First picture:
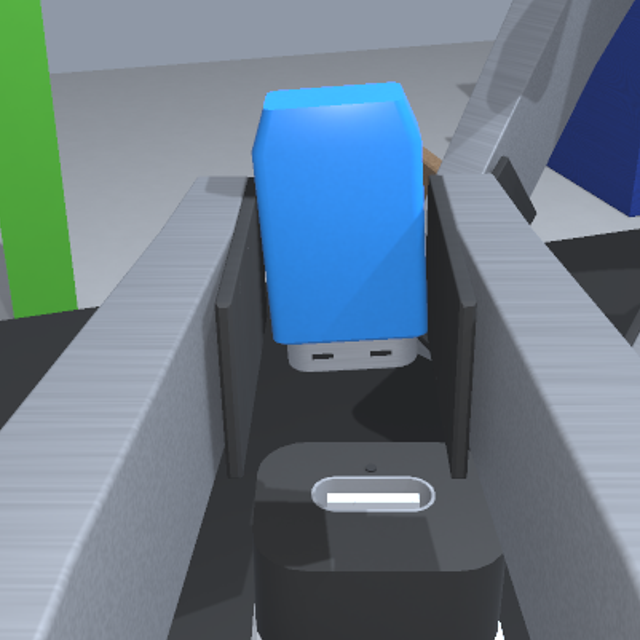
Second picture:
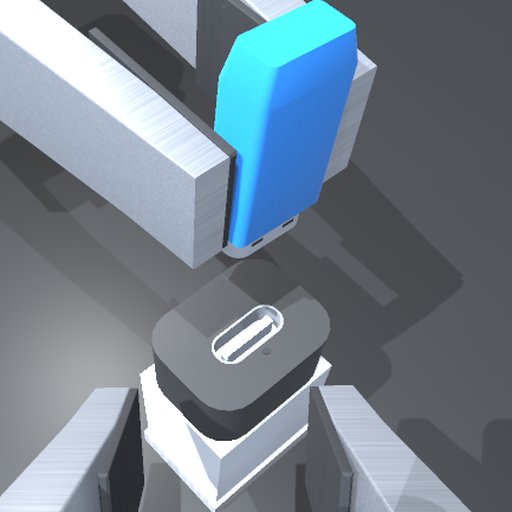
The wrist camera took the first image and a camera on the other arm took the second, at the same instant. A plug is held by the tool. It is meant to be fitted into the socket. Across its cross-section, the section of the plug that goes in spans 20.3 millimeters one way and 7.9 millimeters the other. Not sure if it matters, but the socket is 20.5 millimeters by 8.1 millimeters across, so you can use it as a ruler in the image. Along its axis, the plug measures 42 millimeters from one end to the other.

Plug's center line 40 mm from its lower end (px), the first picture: (334, 112)
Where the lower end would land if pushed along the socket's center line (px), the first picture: (350, 512)
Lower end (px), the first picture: (352, 356)
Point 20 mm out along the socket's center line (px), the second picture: (254, 286)

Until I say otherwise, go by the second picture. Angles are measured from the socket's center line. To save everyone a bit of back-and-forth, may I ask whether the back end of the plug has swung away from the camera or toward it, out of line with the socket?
Away

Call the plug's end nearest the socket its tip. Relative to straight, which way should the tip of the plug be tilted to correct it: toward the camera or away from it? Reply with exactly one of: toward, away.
away

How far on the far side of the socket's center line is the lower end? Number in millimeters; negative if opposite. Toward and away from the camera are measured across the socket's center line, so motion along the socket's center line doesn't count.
6.4

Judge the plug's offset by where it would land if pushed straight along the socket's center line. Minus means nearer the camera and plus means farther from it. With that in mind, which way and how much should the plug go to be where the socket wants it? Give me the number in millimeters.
-6.4 mm
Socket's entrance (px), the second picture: (247, 333)
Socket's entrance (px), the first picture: (373, 493)
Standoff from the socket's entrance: 31.0 mm
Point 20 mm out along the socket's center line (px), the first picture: (376, 398)
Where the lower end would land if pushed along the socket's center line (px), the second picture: (246, 312)
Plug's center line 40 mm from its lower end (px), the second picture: (294, 47)

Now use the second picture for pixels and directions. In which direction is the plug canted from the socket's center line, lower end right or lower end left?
Left
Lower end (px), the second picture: (258, 231)
